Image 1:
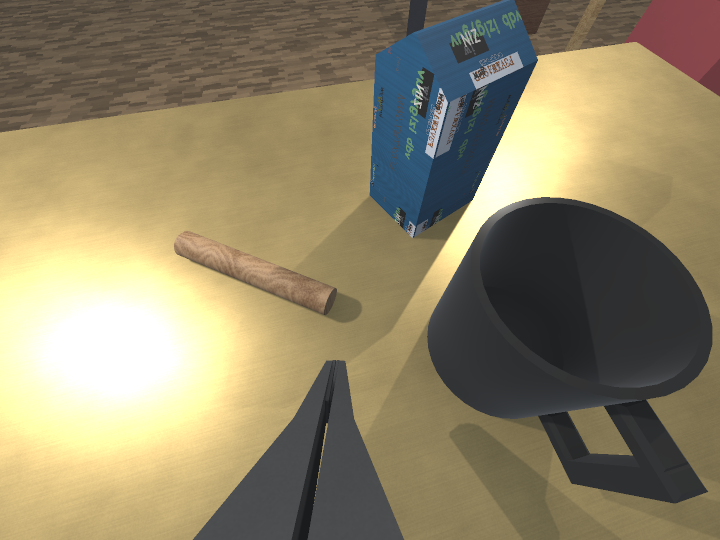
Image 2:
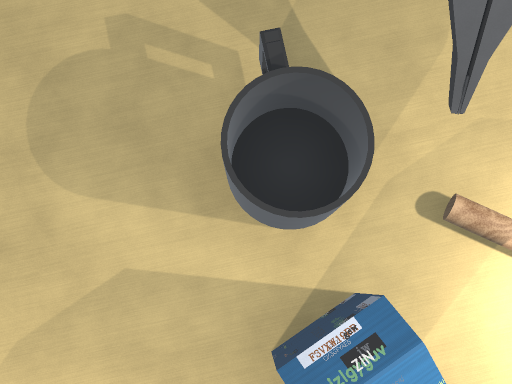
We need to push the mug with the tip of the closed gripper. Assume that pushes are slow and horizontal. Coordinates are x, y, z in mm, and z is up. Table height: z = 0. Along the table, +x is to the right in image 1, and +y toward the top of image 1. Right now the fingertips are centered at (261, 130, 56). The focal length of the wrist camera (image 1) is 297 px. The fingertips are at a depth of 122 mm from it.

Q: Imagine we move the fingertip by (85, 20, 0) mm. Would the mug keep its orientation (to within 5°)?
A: Yes

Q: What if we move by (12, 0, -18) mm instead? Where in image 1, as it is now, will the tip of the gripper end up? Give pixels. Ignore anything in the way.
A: (363, 377)

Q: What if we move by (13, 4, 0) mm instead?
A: (367, 358)

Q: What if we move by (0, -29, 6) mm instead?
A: (331, 451)

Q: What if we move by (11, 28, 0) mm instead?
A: (361, 305)

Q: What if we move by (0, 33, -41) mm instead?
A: (343, 326)

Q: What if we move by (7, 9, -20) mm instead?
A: (353, 359)
